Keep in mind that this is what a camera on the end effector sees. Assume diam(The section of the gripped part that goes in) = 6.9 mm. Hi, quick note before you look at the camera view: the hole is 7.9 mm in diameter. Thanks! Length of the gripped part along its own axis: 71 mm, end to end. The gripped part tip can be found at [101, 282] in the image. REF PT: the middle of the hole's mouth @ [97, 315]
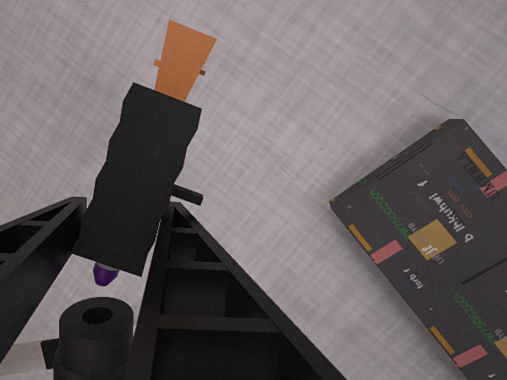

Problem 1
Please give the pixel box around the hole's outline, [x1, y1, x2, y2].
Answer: [82, 306, 112, 323]
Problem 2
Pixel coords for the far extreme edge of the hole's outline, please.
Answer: [97, 306]
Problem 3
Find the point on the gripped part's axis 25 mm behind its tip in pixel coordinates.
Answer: [131, 199]
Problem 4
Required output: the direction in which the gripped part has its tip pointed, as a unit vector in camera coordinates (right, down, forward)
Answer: [-0.36, 0.93, 0.12]
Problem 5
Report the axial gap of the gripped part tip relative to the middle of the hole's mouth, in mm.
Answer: 7.4
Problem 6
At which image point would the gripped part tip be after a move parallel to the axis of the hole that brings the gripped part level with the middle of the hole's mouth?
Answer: [101, 307]
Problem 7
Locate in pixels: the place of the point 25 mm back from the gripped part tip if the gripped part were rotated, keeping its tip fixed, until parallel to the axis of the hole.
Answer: [102, 194]
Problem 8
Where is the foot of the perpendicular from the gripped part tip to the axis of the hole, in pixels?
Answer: [97, 289]
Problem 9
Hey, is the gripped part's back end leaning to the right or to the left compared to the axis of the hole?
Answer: right
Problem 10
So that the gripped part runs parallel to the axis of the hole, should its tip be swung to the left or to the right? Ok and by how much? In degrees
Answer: 17.4° right
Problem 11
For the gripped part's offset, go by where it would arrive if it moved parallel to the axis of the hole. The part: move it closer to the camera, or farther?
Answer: Closer
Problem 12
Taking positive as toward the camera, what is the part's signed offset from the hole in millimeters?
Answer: -3.5 mm
